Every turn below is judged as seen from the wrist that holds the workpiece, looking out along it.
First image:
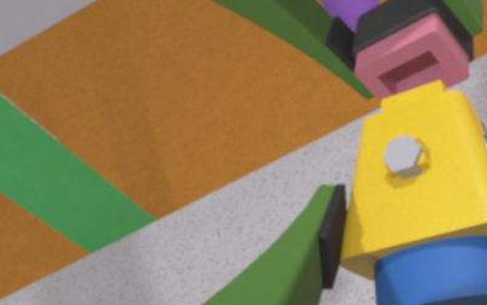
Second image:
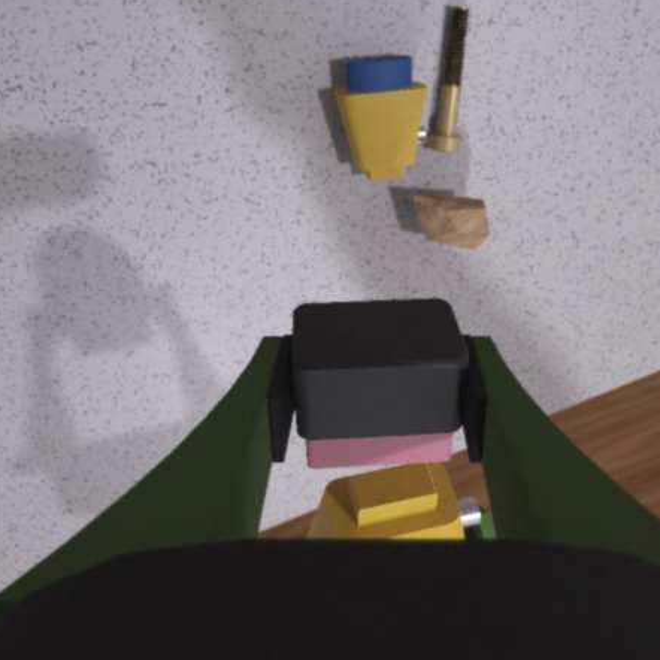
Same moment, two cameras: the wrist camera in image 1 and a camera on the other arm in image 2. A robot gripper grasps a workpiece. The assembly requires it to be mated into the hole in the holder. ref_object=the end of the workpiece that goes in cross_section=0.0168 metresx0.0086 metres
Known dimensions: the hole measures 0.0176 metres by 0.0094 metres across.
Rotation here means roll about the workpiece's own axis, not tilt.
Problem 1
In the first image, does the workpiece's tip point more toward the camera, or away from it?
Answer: away

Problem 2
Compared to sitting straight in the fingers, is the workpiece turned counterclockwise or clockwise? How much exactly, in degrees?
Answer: 22° counterclockwise

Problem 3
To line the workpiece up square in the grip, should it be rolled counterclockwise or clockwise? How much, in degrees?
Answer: 22° clockwise
